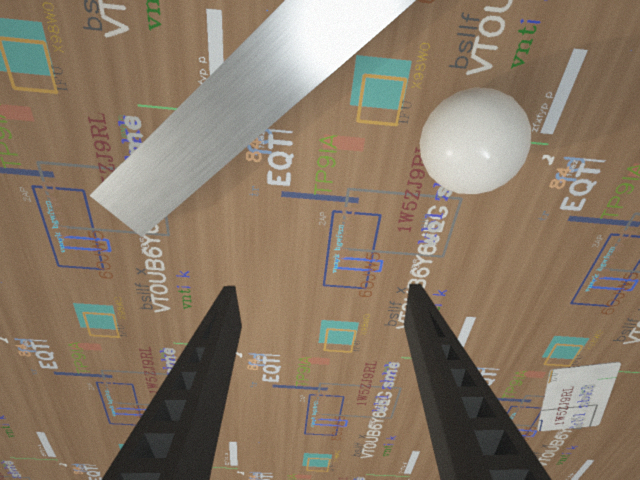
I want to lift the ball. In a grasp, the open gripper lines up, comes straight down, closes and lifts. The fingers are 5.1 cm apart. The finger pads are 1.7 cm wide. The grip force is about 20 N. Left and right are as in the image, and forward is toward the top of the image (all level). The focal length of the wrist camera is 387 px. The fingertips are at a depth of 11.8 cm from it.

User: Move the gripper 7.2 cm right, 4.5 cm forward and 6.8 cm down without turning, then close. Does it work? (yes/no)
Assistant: no
